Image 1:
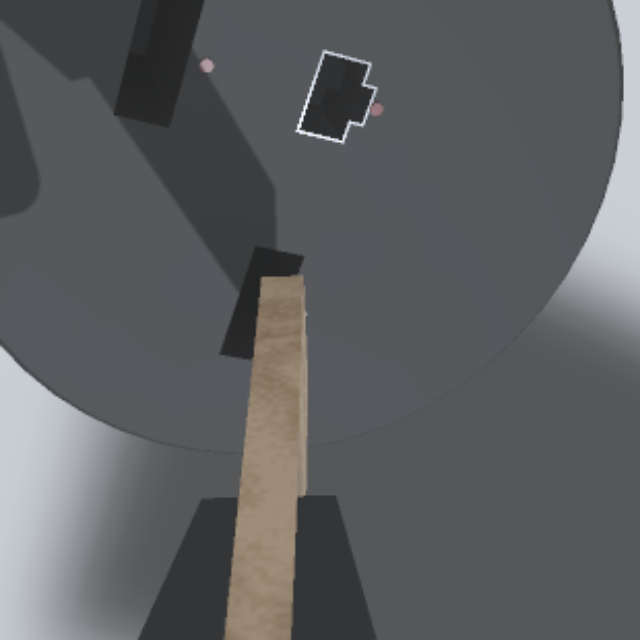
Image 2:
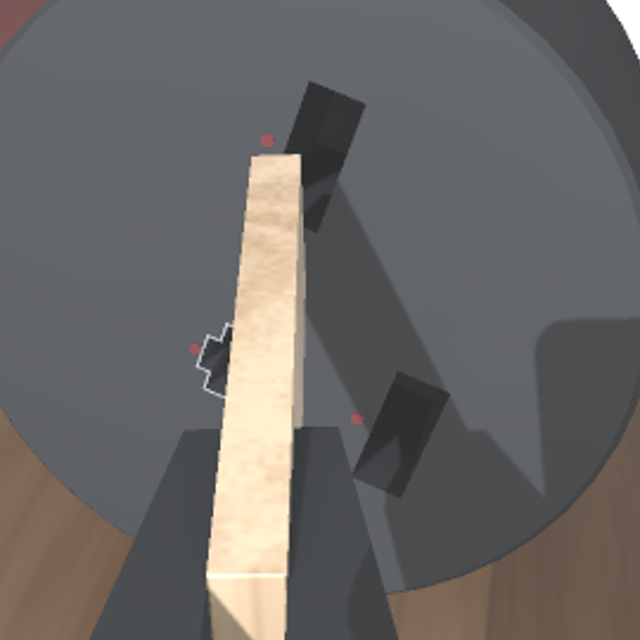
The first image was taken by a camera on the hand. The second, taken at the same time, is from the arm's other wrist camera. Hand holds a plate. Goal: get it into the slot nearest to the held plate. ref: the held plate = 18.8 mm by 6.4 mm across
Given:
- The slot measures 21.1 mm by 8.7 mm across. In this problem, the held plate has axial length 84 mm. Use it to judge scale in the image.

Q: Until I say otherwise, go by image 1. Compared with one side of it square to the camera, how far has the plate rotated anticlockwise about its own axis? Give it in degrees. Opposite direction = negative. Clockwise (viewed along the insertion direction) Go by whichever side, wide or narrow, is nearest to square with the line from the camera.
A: 5.6
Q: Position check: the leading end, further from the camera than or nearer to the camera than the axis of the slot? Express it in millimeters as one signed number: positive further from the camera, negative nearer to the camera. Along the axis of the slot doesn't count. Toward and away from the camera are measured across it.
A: -3.2
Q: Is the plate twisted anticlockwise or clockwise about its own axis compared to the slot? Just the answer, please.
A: Anticlockwise
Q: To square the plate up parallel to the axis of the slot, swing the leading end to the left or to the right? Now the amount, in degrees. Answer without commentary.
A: Left, 11.1 degrees
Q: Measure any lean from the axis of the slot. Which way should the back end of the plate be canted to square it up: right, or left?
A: It should be canted right.
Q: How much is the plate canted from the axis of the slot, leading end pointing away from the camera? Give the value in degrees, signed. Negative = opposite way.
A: 8.6
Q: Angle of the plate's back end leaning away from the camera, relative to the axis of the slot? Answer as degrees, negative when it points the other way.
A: -8.6
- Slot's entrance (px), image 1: (261, 306)
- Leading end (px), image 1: (285, 331)
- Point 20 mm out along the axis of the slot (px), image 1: (285, 369)
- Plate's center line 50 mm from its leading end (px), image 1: (274, 517)
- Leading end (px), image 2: (279, 219)
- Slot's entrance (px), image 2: (313, 158)
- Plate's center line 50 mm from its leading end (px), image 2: (266, 429)
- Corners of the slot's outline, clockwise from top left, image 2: (309, 80), (366, 104), (317, 233), (263, 210)
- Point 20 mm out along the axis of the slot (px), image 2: (277, 207)
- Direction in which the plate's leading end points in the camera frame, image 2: [0.04, -0.52, 0.85]
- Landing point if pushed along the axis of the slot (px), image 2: (305, 183)
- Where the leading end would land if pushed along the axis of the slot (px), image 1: (267, 285)
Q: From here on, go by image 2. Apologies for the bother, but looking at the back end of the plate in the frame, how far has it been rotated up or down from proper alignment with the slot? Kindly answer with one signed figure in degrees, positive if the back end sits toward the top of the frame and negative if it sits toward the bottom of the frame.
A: -4.5°
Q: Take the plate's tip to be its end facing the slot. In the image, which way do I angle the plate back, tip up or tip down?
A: Tip down
